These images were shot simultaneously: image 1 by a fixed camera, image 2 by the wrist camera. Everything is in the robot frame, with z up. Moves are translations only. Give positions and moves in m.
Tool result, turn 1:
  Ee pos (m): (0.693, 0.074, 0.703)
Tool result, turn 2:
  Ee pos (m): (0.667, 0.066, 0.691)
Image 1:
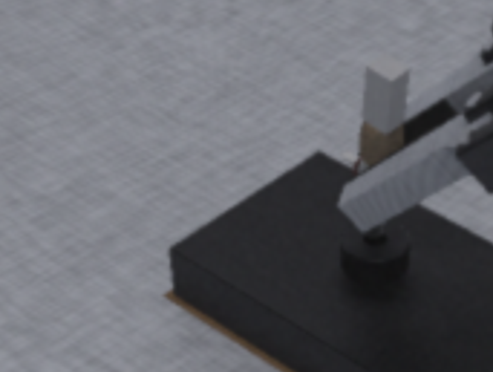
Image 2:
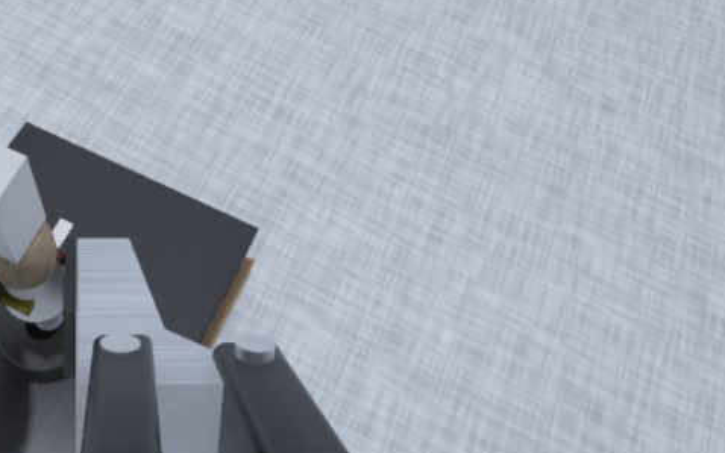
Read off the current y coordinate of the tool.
0.066 m
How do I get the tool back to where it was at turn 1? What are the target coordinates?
(0.693, 0.074, 0.703)
